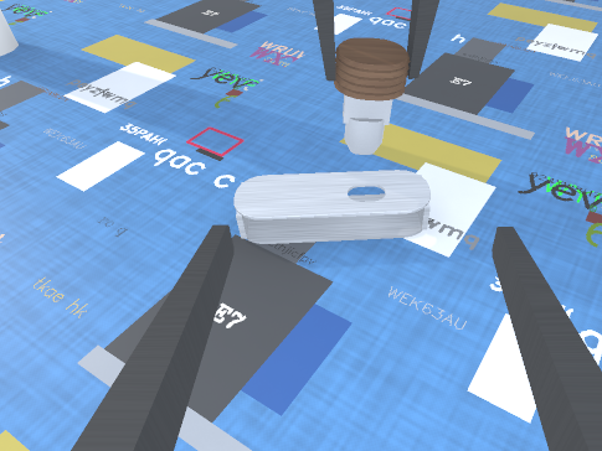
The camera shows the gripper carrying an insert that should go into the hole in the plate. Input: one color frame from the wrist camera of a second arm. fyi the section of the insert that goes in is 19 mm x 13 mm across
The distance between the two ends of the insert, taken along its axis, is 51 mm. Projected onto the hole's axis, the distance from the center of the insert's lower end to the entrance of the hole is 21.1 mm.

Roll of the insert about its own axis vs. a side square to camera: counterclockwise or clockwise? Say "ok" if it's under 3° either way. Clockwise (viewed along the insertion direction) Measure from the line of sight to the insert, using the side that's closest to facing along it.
counterclockwise
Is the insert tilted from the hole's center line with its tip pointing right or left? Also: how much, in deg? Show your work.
Tip at x=362, y=149
50 mm back along its center line: x=373, y=52
If it were straight, that would be at x=362, y=50
The difference has a component of 10.4 px right
At about 2.33 px/mm, that's 10.4 / 2.33 = 4.5 mm
Its upper end leans asin(4.5 / 50) = 5° that way, so its tip points left
Answer: left, 5°
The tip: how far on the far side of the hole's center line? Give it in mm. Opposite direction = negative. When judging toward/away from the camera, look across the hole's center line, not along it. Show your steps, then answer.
Tip at x=362, y=149, hole at x=366, y=192
Gap along the axis ≈ 21.1 mm
Pushed straight in, it lands at x=362, y=182
Its miss has a component of 10.1 px farther from the camera
Scale that way ≈ 1.18 px/mm
Offset = 10.1 / 1.18 = 8.6 mm
Answer: 8.6
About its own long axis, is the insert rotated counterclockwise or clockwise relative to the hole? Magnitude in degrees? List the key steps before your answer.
Across its tip, its midline runs from x=349, y=148 to x=375, y=149
Matched to the hole, that would run from x=349, y=148 to x=375, y=149
So it's rolled about 0°
Answer: 0°
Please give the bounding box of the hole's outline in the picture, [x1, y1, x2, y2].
[347, 184, 385, 201]
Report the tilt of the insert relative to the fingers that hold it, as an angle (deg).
12°
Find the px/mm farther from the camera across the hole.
1.2
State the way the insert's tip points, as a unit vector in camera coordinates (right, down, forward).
[-0.10, 0.67, 0.74]
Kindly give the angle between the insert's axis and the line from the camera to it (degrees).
55°
